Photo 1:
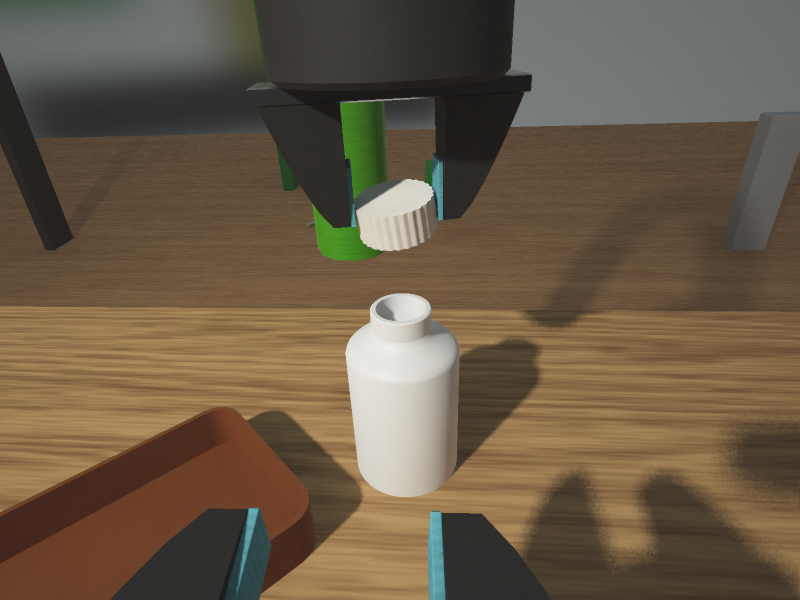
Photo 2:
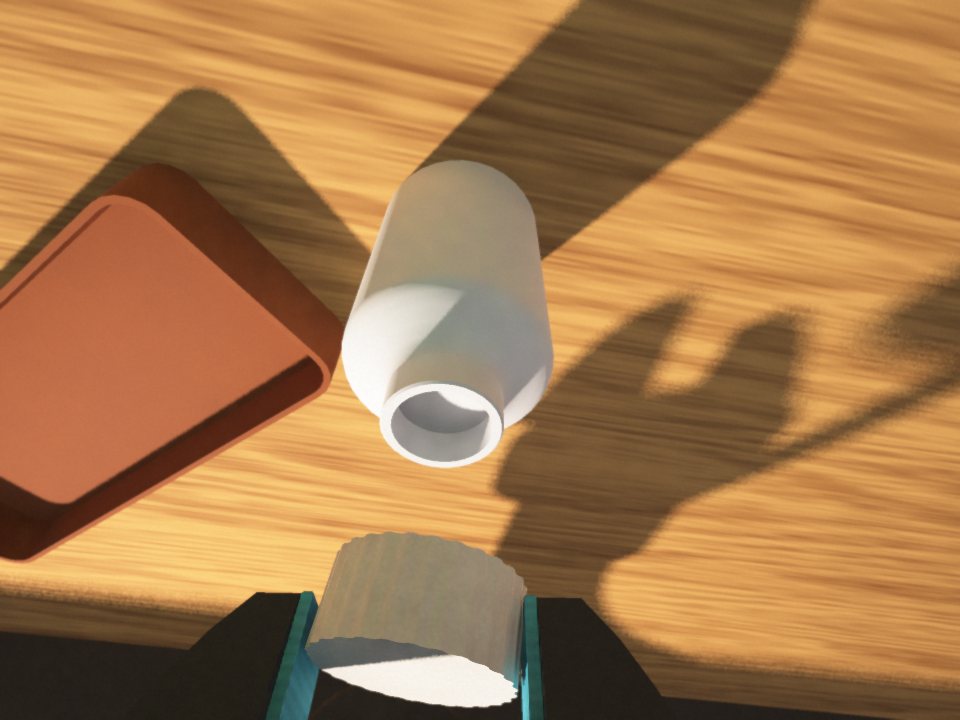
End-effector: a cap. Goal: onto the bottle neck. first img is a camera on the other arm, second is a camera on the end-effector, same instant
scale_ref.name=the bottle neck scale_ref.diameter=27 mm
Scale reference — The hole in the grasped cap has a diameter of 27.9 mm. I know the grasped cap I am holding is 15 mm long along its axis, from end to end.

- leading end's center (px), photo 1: [398, 229]
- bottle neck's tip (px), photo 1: [400, 307]
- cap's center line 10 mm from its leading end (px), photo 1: [394, 207]
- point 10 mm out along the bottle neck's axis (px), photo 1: [399, 287]
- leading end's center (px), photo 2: [430, 578]
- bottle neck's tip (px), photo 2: [441, 428]
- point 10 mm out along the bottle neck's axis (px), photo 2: [438, 464]
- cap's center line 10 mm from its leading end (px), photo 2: [417, 642]
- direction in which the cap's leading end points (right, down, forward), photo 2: [0.15, -0.72, 0.68]
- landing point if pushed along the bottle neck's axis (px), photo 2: [445, 422]
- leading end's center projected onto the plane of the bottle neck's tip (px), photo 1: [401, 305]
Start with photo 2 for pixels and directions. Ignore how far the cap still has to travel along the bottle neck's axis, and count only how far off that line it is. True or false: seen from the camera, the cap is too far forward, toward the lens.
True
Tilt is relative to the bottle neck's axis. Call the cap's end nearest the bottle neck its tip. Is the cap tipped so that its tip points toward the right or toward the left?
Its tip points toward the right.
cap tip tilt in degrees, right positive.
7
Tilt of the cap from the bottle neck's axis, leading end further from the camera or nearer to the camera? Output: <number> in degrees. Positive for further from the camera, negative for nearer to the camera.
-8
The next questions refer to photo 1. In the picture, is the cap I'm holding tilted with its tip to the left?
No
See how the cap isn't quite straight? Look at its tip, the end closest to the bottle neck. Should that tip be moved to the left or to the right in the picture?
Left
